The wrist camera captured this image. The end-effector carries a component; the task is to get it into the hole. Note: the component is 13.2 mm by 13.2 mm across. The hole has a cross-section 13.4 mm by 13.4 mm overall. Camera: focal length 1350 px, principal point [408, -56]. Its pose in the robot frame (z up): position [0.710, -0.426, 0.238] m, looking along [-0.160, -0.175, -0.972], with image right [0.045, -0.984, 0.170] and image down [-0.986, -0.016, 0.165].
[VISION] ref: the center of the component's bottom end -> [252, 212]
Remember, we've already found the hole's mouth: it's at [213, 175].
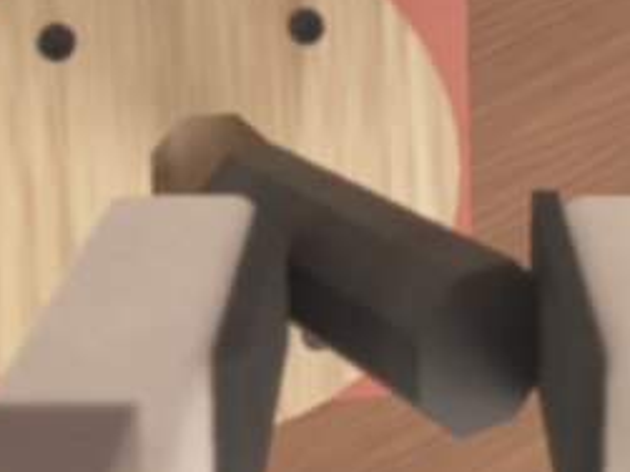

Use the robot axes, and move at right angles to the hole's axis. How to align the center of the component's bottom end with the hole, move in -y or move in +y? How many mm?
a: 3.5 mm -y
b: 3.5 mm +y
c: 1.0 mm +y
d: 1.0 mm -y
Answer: b
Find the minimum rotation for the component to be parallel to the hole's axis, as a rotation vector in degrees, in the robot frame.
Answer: [-26, -2, 0]
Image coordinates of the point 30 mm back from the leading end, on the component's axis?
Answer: [434, 318]
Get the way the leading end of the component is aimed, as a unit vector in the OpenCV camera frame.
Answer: [-0.58, -0.12, 0.80]
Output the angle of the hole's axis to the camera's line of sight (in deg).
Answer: 19.2°
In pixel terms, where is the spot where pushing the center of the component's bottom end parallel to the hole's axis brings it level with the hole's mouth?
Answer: [246, 171]
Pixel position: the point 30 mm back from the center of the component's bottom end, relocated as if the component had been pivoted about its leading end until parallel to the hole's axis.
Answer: [275, 352]
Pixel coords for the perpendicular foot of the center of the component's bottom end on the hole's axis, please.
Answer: [217, 216]
